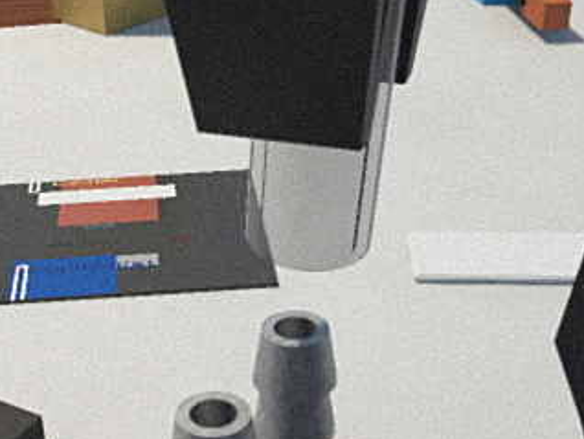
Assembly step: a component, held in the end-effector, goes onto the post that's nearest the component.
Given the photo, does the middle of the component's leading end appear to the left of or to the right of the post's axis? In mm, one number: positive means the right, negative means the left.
1.1
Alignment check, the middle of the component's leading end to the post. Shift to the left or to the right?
left
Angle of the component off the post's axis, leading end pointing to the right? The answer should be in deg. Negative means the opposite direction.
-4
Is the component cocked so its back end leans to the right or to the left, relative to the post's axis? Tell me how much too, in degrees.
4° right
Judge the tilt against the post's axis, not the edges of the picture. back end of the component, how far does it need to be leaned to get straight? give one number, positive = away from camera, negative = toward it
+4°
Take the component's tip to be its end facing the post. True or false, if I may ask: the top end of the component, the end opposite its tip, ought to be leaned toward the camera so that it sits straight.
False
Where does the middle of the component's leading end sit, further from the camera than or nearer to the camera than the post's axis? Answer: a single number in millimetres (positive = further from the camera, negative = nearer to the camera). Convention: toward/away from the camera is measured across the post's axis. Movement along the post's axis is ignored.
-0.8
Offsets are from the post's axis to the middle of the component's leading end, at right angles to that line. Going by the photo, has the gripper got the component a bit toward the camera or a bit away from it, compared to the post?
A bit toward the camera, 0.8 mm.
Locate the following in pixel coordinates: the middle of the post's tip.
(295, 327)
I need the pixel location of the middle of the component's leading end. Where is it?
(307, 238)
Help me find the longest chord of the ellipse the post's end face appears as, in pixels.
68
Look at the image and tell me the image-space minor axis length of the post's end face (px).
36
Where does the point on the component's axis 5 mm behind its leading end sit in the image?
(311, 195)
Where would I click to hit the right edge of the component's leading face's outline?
(370, 242)
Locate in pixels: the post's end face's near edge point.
(294, 346)
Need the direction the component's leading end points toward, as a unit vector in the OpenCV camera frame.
[-0.01, 0.80, 0.60]
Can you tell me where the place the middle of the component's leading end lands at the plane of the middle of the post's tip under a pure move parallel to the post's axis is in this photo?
(305, 331)
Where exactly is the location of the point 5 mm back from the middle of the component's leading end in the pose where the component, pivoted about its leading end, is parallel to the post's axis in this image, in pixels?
(308, 193)
